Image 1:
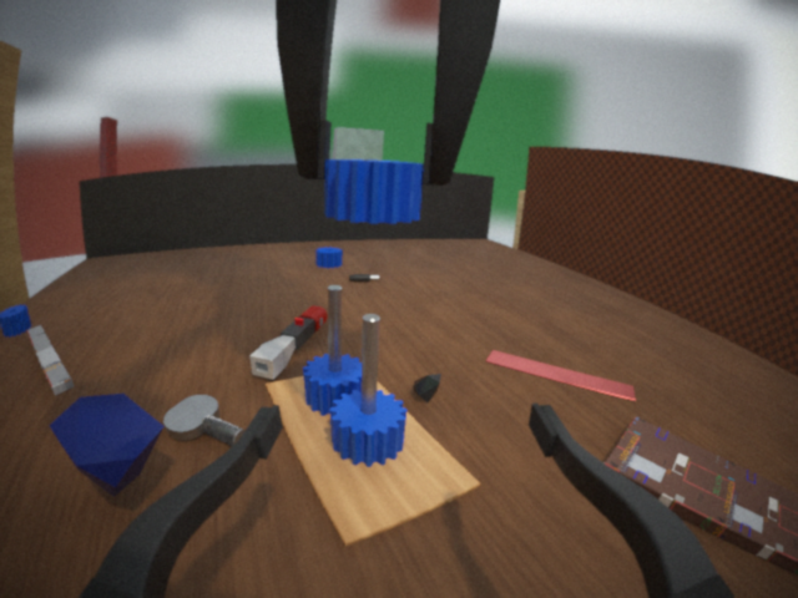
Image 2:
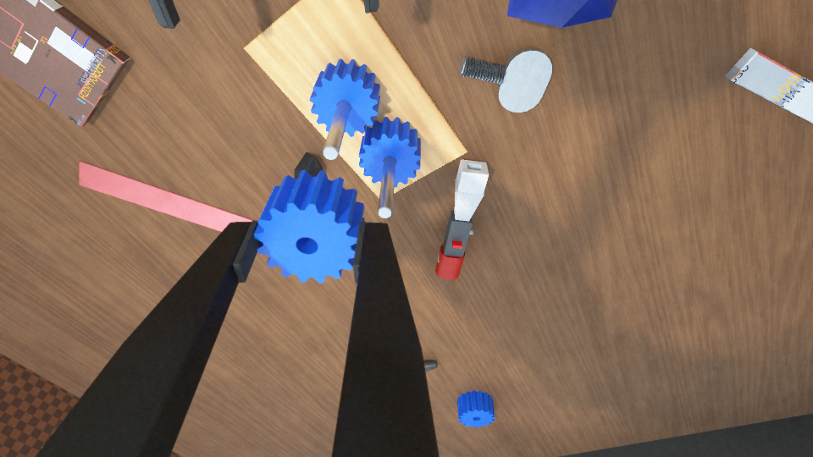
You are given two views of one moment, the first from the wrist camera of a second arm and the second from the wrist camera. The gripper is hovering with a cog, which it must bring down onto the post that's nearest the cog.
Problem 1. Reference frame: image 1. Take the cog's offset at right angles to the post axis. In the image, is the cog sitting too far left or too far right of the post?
Left
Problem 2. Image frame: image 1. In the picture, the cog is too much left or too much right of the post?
Too much left
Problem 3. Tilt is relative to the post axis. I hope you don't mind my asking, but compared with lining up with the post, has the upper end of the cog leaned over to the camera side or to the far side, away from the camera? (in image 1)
Camera side
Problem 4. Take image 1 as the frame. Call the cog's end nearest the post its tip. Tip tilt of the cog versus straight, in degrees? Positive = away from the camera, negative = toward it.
+2°
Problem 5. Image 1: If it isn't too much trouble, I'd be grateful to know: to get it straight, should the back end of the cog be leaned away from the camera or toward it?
Away
